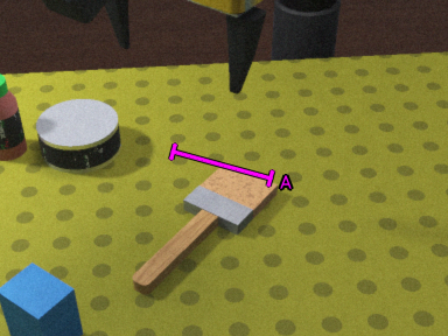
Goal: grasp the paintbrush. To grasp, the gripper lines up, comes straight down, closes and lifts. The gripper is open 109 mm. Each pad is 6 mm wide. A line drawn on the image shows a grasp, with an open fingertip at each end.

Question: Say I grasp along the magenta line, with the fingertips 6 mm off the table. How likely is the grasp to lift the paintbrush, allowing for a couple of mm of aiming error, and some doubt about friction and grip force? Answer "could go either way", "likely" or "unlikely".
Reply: unlikely
